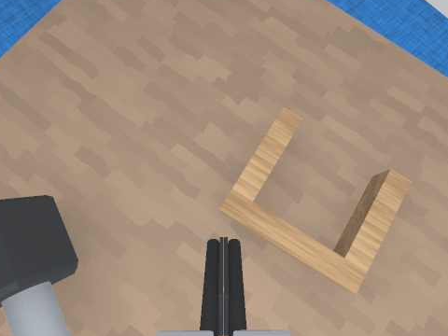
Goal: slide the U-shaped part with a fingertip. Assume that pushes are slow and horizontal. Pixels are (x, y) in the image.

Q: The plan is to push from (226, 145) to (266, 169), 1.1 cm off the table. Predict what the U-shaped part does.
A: It slides along with almost no turn.
